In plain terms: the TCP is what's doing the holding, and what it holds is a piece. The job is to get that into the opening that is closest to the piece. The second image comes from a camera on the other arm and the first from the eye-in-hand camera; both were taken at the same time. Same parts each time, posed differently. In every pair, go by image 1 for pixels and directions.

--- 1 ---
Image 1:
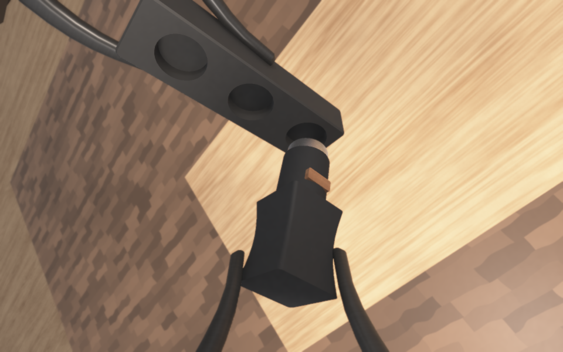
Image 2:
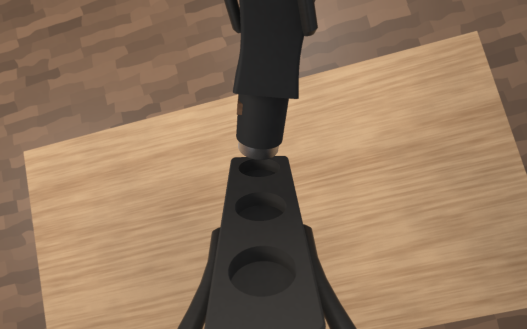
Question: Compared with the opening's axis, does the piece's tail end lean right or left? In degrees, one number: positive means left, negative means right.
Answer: 10

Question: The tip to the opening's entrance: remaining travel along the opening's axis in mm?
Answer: 10.5 mm

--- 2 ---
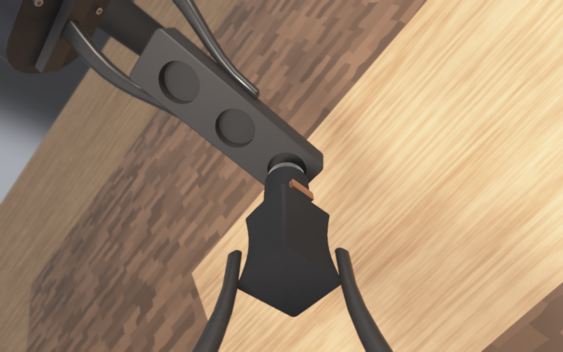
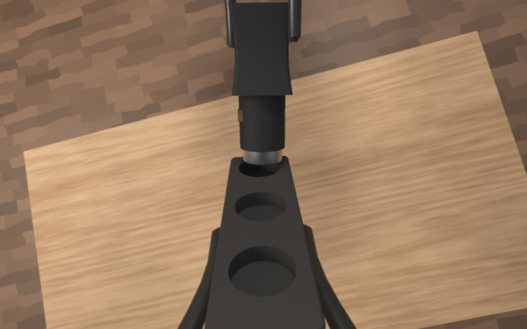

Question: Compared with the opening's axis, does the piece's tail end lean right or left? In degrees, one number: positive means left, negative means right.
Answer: -8

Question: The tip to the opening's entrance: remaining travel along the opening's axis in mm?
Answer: 3.5 mm
